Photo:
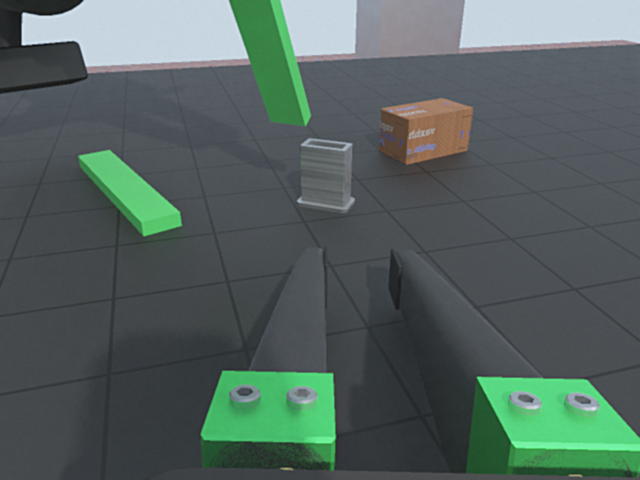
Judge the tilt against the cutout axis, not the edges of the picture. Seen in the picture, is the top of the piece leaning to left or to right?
left
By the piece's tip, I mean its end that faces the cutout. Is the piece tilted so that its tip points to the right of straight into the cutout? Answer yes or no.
yes
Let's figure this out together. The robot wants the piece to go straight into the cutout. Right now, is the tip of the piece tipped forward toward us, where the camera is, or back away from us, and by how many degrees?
Back away from us, 27.5 degrees.
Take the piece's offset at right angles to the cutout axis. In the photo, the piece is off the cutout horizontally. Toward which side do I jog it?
The right side
